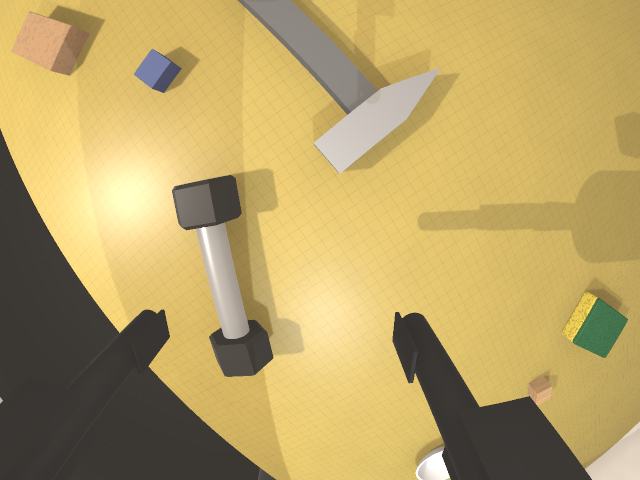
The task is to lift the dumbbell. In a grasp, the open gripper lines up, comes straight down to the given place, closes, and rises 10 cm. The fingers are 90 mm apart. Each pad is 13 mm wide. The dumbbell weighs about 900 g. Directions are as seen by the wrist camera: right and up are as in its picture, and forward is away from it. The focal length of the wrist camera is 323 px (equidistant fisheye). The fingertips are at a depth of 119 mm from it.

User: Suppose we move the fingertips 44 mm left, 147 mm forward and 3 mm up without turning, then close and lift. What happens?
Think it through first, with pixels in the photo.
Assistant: Open fingertips: (198, 275) and (301, 276)
Their height above the table: 18 mm
Way in: clear.
The fingers overlap it by 18 mm from their tips.
Width at the pads: 24 mm
Once gripped, the pads press on it head-on.
Weight: about 900 g
Center of mass: (222, 280), 2 mm horizontally from the middle of where it's gripped
The pads can hold that.
Answer: It's held firmly, and lifts cleanly.

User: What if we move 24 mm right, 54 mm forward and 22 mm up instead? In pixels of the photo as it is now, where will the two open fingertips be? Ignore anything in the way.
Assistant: (249, 261) and (414, 260)

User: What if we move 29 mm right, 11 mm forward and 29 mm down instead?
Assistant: (244, 383) and (445, 377)
